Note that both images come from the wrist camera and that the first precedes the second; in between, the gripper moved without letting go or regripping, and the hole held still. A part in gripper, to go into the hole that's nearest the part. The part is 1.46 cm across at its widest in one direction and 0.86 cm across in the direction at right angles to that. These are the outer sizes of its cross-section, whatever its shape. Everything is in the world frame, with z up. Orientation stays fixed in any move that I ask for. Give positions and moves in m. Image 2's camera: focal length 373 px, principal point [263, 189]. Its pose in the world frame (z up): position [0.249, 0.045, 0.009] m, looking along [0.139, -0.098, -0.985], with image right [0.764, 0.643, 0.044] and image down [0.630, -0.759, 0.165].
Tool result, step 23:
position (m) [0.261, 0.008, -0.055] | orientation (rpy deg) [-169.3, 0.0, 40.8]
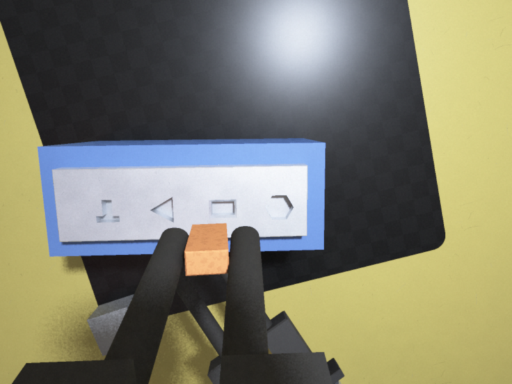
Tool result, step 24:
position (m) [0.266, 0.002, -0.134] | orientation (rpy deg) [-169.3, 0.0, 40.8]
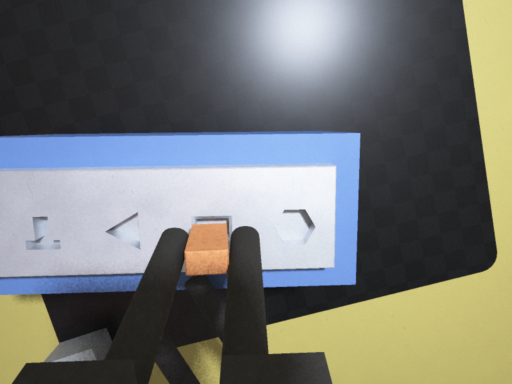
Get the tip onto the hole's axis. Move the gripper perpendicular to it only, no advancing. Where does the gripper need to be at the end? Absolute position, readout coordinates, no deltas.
[0.267, 0.001, -0.134]
